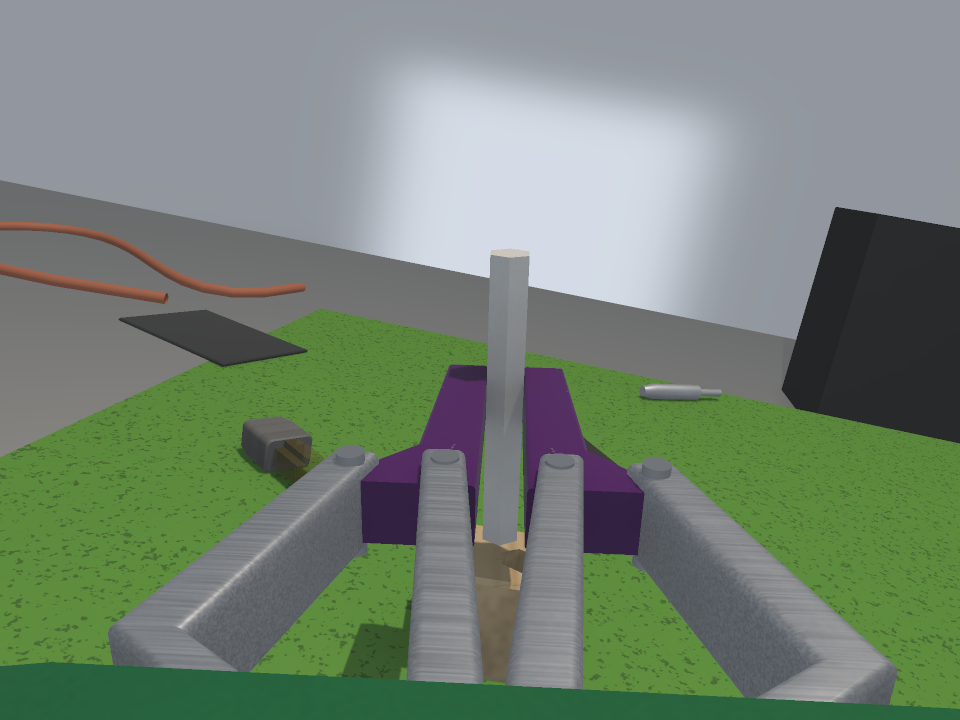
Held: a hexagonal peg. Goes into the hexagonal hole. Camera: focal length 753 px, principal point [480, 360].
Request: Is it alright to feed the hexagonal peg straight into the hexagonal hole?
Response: No. Swing the hexagonal peg's tail end 8 degrees right and 5 degrees farther from the camera, pivoting on its lower end. Move the hexagonal peg 6 mm right and 1 mm closer to the camera. Then slide it straight in.
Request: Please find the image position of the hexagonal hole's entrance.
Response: [520, 560]
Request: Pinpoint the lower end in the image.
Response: [499, 534]
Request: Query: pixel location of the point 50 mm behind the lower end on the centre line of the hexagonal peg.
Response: [507, 332]
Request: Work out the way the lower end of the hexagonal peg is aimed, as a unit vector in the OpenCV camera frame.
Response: [-0.02, 0.94, 0.34]
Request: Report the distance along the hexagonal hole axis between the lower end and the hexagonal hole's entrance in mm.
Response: 5 mm
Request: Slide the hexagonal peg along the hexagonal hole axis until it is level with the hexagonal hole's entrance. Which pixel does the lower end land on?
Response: [496, 553]
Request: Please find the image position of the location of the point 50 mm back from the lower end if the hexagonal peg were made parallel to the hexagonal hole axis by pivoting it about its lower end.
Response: [540, 331]
